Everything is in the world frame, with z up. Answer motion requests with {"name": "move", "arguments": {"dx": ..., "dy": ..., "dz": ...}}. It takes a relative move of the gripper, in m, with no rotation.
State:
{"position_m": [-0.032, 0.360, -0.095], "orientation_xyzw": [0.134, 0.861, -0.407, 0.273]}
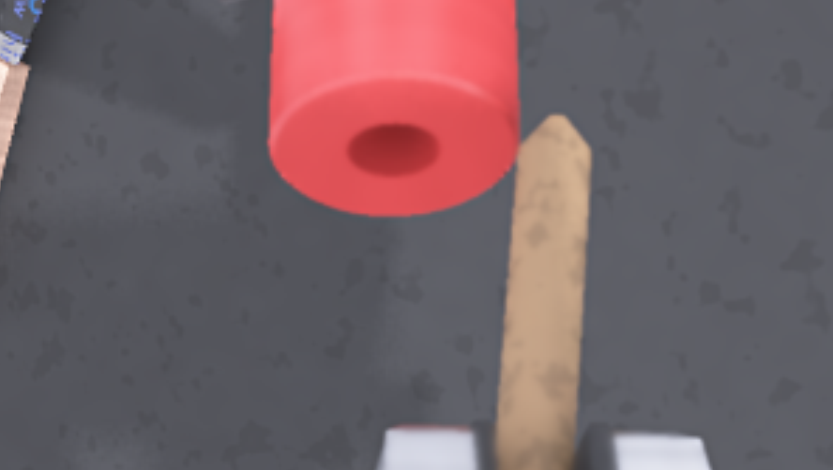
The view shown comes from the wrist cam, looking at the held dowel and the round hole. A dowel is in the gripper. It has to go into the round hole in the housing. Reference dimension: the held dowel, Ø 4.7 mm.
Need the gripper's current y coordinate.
0.360
